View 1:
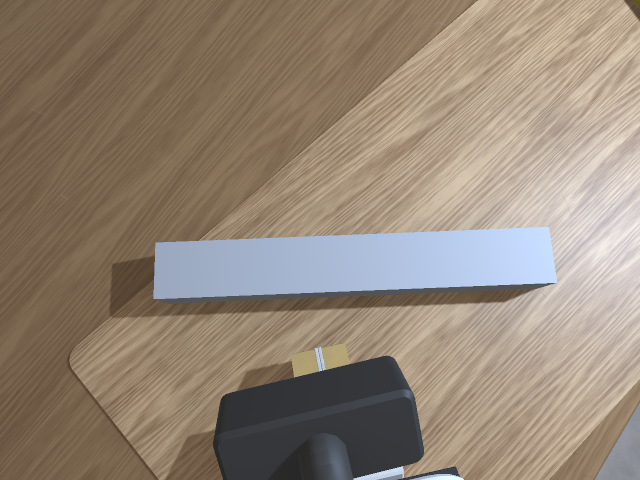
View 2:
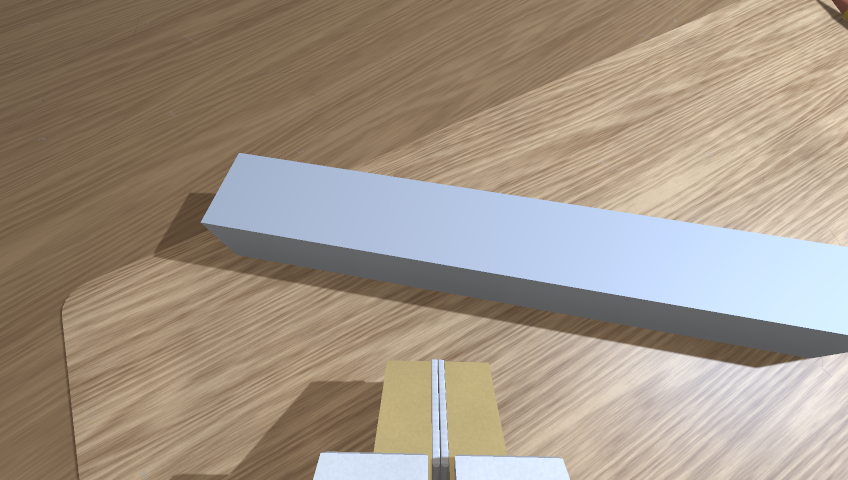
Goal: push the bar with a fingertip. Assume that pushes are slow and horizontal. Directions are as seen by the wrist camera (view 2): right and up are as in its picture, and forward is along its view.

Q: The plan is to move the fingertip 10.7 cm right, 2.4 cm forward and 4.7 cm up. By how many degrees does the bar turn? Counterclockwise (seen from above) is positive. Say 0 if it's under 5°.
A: 17
